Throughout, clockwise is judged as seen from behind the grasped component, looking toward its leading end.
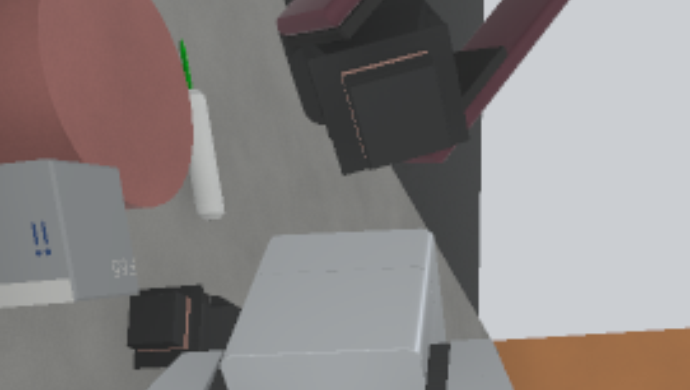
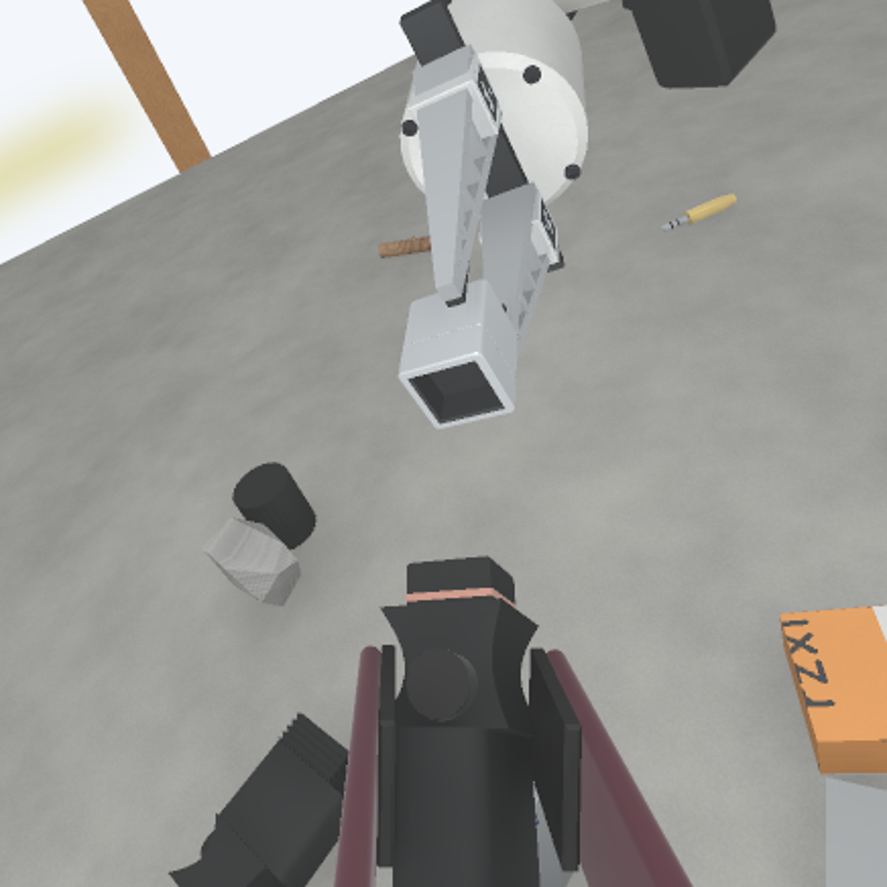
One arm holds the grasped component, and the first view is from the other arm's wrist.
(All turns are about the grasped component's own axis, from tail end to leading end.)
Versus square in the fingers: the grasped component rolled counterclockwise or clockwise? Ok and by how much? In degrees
counterclockwise, 23.4°
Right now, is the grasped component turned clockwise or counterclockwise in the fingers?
counterclockwise
